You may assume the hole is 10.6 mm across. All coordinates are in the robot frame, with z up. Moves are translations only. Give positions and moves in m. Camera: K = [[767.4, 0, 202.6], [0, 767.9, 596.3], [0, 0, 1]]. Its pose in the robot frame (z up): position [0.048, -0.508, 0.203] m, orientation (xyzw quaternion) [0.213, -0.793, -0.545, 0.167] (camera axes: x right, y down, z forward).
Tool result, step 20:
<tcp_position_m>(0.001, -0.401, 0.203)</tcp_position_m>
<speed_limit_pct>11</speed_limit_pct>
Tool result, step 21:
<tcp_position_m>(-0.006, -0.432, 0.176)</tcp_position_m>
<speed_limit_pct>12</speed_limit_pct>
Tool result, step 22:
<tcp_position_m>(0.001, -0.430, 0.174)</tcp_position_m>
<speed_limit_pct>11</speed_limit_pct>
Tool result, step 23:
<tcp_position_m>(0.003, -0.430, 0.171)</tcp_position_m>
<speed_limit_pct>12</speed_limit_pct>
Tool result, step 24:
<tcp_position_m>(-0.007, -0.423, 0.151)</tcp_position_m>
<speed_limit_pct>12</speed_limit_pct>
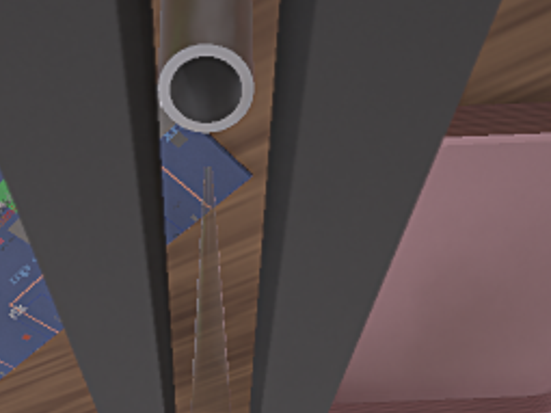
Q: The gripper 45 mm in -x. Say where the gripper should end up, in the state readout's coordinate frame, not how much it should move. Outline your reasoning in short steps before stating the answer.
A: Now at (-0.007, -0.423, 0.151)
Move by (-0.045, 0.000, 0.000)
x: -0.007 - 0.045 = -0.052
y: -0.423 + 0.000 = -0.423
z: 0.151 + 0.000 = 0.151
Final answer: (-0.052, -0.423, 0.151)
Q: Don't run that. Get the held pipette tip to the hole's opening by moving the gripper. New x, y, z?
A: (-0.004, -0.428, 0.143)
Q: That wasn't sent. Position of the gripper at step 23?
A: (0.003, -0.430, 0.171)
